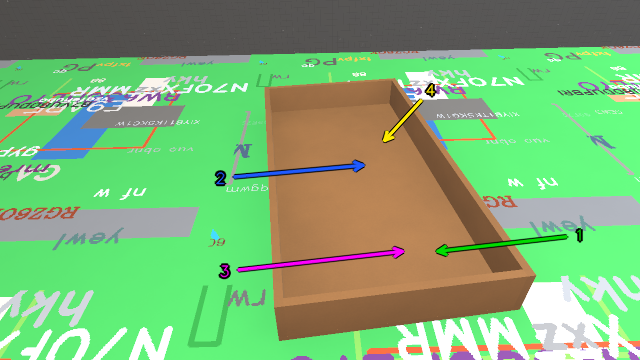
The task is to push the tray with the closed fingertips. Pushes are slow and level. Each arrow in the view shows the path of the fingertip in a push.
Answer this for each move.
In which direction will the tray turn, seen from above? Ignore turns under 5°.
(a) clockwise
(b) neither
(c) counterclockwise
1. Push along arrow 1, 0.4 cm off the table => a
